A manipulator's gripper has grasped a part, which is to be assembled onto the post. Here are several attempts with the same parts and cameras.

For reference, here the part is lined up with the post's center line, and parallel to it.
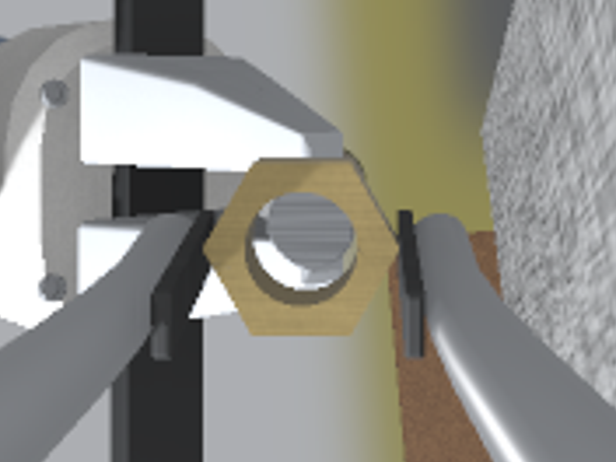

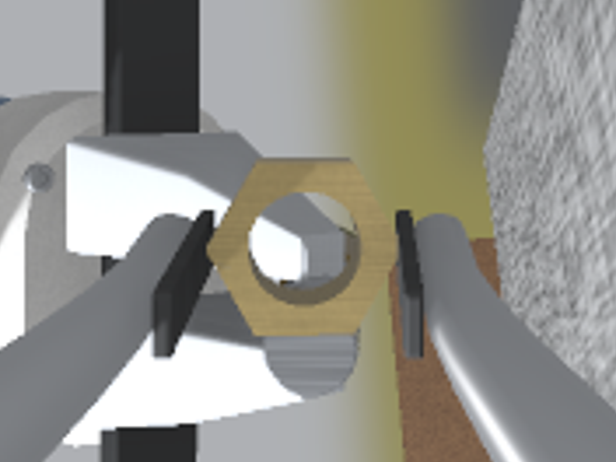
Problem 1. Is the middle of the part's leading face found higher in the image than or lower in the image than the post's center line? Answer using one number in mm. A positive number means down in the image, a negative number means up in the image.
-13.9

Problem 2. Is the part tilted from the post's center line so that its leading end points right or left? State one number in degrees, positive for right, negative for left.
-5

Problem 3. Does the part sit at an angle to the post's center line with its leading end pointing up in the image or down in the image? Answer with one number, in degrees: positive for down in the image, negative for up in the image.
0
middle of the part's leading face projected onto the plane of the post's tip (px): [303, 235]

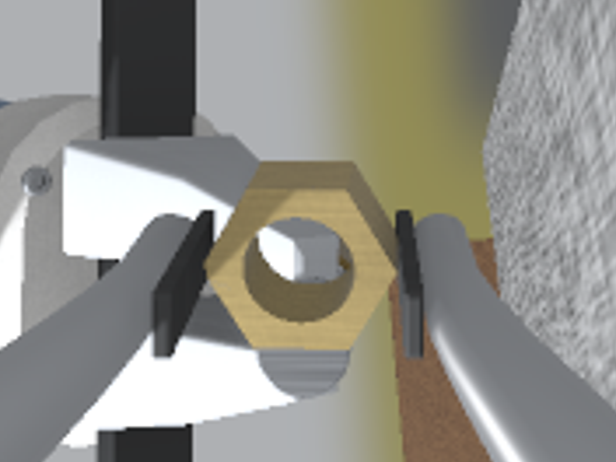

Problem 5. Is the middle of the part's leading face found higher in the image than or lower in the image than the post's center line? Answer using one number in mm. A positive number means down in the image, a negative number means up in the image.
-14.7

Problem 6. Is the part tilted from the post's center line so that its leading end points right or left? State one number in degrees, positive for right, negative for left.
4

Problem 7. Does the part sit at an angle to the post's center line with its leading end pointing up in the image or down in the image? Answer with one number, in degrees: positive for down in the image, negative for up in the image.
-15
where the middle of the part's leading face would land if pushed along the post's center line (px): [311, 232]

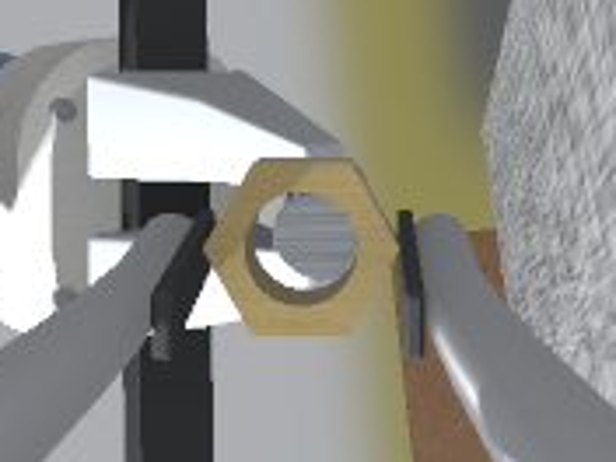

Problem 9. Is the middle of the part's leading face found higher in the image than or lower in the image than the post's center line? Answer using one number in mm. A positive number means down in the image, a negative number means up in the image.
-2.2

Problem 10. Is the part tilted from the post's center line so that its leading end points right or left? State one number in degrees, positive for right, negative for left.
0

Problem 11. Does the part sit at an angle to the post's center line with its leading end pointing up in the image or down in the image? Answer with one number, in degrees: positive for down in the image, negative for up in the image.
0
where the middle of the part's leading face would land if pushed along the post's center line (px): [313, 220]

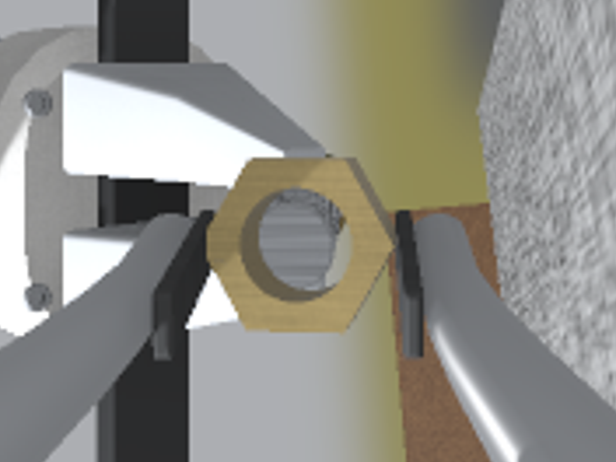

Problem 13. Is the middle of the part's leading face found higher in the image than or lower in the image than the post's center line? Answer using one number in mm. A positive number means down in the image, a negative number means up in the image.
-3.3

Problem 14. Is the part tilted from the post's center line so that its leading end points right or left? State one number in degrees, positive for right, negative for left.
7

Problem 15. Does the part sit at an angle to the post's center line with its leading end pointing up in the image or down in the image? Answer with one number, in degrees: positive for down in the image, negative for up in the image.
4
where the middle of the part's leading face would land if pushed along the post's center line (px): [314, 223]

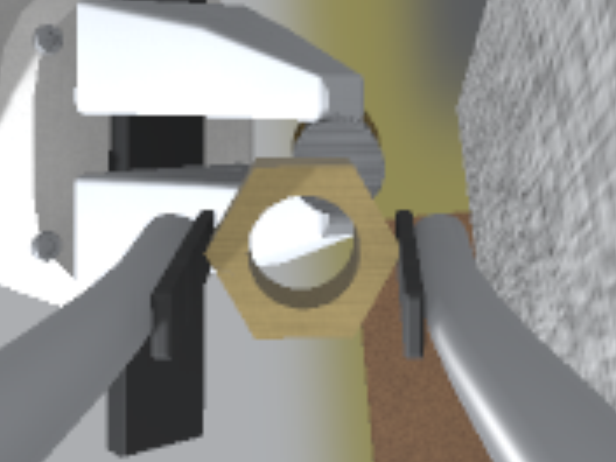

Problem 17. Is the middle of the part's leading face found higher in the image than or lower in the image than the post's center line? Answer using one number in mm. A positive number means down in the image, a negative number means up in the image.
8.2

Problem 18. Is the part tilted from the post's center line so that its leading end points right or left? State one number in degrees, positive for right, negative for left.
-3

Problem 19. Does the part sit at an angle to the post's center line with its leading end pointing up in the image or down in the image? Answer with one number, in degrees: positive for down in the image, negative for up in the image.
-1
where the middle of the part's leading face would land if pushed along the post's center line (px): [302, 235]

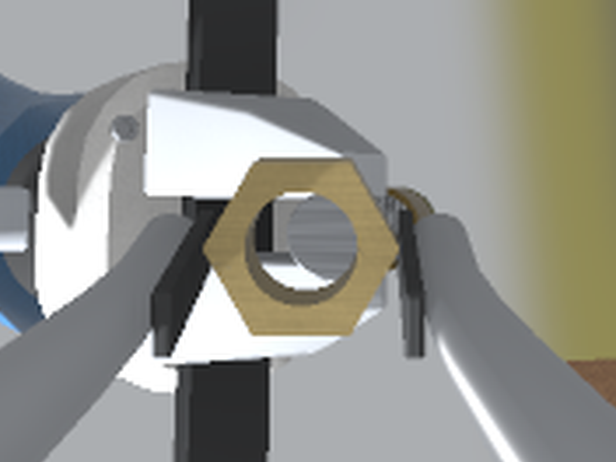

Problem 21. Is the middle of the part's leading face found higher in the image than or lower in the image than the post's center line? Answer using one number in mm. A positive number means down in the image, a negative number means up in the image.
0.1

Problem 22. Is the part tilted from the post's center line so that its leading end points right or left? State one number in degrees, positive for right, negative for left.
-9

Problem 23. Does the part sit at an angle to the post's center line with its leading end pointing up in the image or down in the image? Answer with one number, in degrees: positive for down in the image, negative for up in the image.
-6
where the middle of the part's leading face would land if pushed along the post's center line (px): [318, 235]

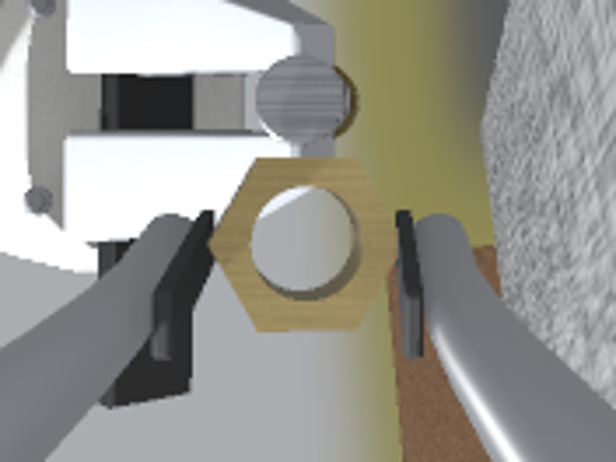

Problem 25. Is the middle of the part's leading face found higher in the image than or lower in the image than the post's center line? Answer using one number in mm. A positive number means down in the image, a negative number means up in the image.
16.7

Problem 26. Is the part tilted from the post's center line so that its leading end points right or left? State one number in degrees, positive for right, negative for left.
-8

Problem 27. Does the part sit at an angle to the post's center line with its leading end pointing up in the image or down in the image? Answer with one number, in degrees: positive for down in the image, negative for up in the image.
2
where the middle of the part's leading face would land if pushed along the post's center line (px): [303, 231]
